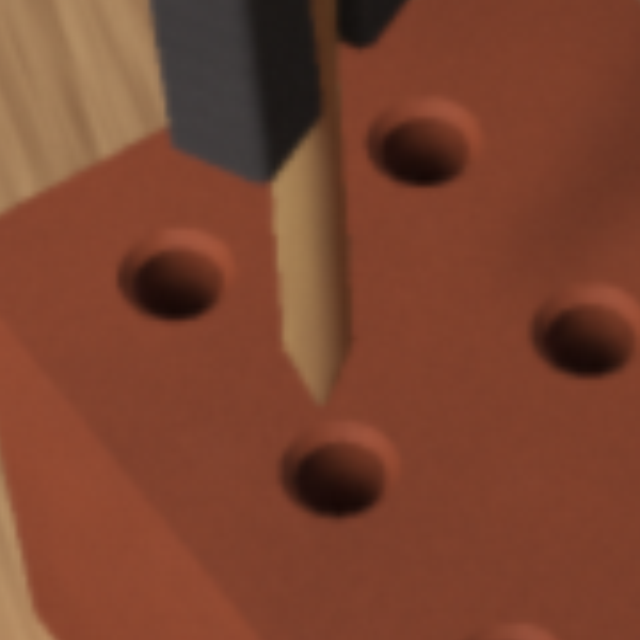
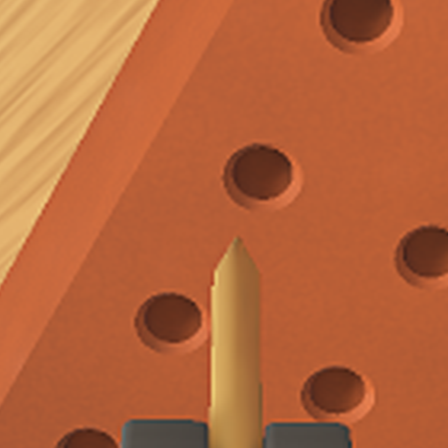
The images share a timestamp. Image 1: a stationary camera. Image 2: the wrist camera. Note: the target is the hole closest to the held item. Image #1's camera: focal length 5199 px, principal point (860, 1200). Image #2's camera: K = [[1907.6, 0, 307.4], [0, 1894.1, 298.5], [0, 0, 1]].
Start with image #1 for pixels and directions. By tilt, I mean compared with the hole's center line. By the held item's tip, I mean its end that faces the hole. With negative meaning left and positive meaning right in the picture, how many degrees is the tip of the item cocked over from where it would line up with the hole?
-2°

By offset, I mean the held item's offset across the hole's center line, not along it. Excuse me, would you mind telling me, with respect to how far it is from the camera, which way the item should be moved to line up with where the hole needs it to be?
Farther from the camera
